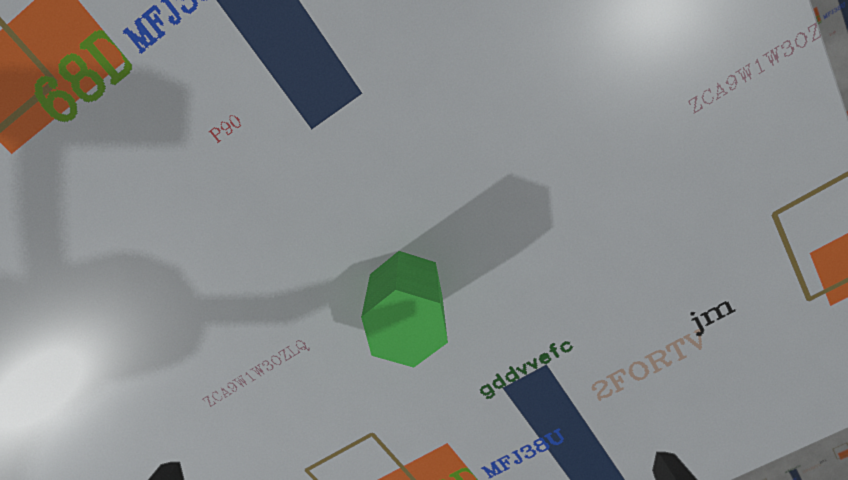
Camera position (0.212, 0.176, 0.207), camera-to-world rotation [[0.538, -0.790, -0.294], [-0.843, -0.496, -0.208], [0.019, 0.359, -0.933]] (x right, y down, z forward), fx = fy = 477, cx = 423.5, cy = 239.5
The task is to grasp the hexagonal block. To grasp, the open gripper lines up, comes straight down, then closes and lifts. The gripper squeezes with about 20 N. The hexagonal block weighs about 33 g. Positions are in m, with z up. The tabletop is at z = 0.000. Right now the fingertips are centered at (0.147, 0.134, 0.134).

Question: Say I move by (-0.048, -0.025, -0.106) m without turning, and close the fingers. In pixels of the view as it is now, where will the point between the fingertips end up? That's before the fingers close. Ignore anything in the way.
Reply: (406, 367)

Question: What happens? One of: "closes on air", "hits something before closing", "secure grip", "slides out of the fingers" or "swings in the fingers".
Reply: closes on air

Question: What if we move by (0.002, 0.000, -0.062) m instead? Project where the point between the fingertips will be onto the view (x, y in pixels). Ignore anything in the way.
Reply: (421, 307)

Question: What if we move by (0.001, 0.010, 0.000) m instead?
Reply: (380, 440)

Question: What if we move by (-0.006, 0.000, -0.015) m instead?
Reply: (406, 429)

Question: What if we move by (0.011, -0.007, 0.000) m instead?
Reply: (482, 444)
